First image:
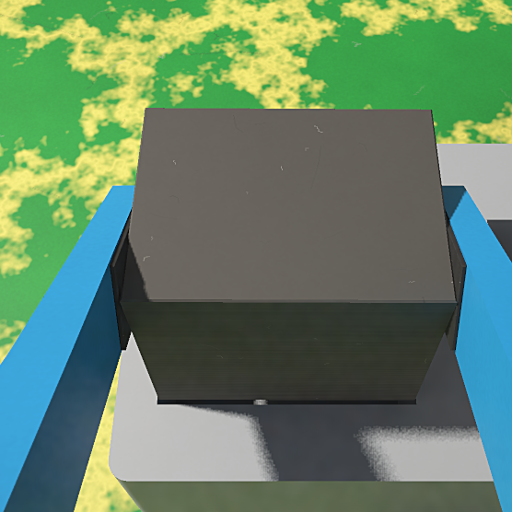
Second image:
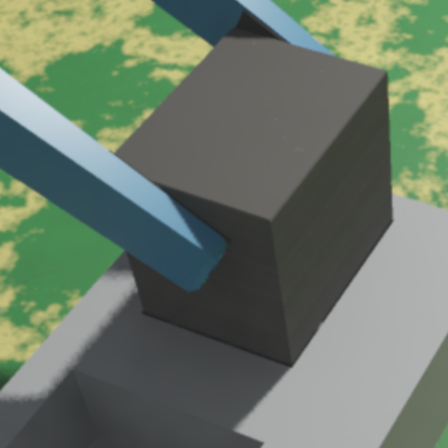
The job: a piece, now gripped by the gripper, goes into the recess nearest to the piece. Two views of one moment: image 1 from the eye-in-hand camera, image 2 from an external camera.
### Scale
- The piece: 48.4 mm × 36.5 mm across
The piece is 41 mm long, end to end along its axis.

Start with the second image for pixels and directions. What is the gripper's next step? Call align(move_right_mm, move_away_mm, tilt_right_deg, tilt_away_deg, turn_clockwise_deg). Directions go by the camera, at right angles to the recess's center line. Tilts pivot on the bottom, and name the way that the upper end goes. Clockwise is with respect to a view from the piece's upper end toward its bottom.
align(-0.1, 0.2, 0, 1, 0)
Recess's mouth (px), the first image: (286, 315)
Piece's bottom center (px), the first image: (286, 313)
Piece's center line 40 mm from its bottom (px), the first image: (288, 201)
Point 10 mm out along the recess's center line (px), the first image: (286, 292)
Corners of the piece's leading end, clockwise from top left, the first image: (174, 236), (399, 237), (414, 400), (158, 400)
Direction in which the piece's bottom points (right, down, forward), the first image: [-0.01, 0.53, 0.85]
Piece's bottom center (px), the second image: (272, 264)
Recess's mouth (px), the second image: (272, 264)
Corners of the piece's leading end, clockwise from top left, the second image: (255, 175), (393, 218), (292, 366), (143, 312)
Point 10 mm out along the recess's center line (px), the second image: (267, 232)
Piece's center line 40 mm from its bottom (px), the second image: (250, 121)
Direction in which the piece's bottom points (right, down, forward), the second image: [0.01, 0.62, 0.79]
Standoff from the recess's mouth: 0 mm
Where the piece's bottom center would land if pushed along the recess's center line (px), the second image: (272, 265)
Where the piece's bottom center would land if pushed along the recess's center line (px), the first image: (286, 314)
